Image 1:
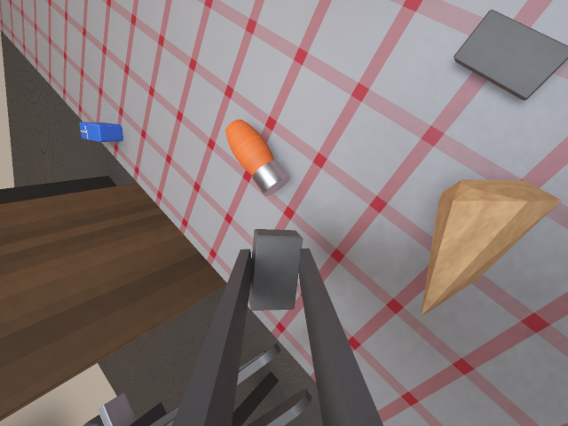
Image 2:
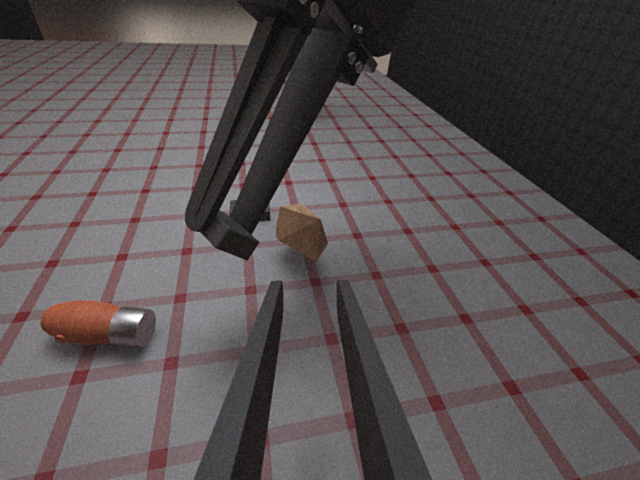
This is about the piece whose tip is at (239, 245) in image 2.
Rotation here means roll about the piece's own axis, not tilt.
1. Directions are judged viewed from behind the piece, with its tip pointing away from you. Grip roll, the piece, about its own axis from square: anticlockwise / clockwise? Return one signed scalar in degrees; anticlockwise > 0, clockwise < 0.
11
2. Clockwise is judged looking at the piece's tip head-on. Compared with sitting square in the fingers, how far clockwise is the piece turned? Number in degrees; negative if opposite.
11
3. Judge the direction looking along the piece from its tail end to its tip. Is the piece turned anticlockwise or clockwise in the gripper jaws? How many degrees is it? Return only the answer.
11 degrees anticlockwise
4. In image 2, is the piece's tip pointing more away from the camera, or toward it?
toward
